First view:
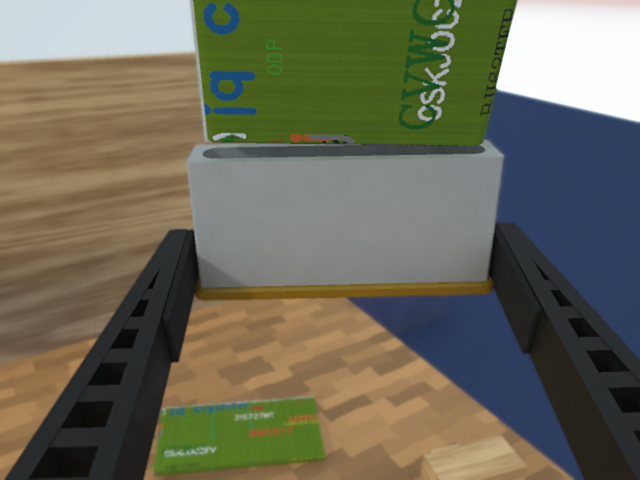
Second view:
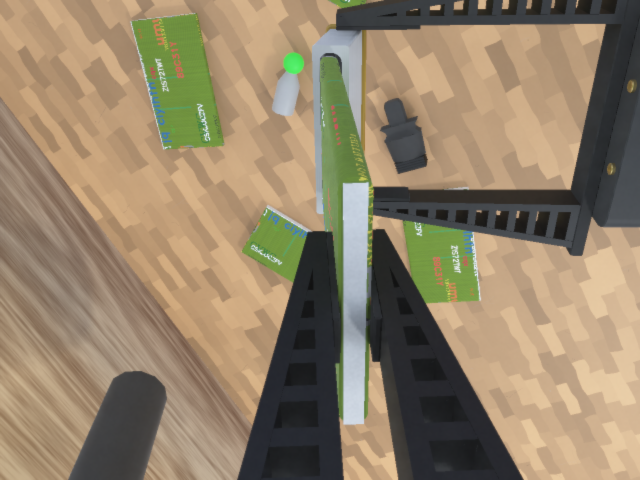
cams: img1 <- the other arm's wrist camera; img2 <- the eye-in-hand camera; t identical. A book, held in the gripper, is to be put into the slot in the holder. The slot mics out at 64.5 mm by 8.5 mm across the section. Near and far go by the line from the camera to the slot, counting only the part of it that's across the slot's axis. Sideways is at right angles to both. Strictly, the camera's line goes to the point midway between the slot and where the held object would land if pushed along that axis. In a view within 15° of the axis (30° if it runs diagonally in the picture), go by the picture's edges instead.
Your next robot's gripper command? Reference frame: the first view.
Swing the book's rear end 3° left and 14° to the far side, pivoting on its tip. Then push it straight in.
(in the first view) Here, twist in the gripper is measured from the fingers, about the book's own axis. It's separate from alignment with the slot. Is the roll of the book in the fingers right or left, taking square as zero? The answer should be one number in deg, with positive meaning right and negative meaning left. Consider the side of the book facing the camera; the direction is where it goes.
0
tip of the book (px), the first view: (345, 138)
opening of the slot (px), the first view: (344, 150)
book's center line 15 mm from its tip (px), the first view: (349, 75)
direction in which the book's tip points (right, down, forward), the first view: [-0.03, 0.77, 0.64]
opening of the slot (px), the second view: (331, 136)
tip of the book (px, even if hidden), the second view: (330, 138)
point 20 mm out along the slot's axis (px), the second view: (320, 155)
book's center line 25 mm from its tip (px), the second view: (333, 161)
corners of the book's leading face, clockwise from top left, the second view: (321, 57), (336, 57), (337, 209), (324, 209)
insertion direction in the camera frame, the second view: [0.21, -0.50, 0.84]
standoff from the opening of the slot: 3 mm
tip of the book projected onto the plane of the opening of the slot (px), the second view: (331, 135)
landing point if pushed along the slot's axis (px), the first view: (345, 150)
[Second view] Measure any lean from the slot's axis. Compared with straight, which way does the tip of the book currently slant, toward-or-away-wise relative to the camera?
Away from the camera
